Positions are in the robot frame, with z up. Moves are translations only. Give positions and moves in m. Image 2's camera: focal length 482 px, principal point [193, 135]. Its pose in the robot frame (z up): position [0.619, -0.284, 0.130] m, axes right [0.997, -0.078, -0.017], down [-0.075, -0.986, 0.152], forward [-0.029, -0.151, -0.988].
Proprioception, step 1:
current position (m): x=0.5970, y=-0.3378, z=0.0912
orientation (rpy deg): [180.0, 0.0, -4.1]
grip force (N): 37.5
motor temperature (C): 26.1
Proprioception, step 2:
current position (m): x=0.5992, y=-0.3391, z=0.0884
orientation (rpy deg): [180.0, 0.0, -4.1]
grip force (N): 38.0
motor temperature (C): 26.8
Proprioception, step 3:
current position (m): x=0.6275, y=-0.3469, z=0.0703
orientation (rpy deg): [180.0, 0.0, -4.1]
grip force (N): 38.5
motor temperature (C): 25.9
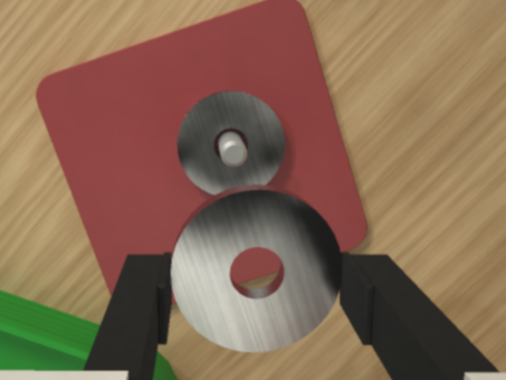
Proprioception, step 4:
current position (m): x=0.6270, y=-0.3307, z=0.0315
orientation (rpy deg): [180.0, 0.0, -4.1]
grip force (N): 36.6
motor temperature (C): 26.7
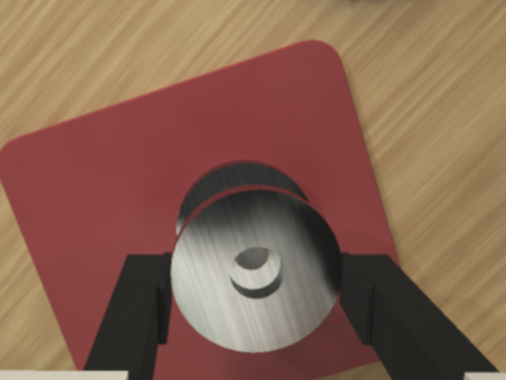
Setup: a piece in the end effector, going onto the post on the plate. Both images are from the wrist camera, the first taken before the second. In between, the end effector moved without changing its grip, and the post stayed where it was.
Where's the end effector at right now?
x=0.6270, y=-0.3307, z=0.0315
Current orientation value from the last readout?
[180.0, 0.0, -4.1]
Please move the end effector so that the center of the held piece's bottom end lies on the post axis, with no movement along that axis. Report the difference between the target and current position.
x=0.0000, y=0.0001, z=0.0000
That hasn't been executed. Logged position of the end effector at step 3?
x=0.6275, y=-0.3469, z=0.0703
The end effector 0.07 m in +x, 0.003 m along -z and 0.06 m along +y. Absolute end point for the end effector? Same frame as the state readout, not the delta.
x=0.6970, y=-0.2707, z=0.0285
